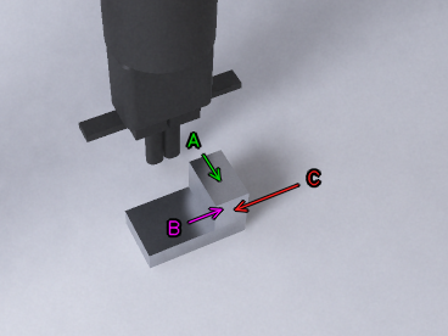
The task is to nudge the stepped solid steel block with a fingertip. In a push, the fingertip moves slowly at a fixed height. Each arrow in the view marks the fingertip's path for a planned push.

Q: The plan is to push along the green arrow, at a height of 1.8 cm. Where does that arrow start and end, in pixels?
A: From (203, 154) to (219, 179)

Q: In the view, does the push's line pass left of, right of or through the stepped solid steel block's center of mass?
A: Right of it

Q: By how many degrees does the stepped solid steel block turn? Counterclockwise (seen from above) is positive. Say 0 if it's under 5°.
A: -11
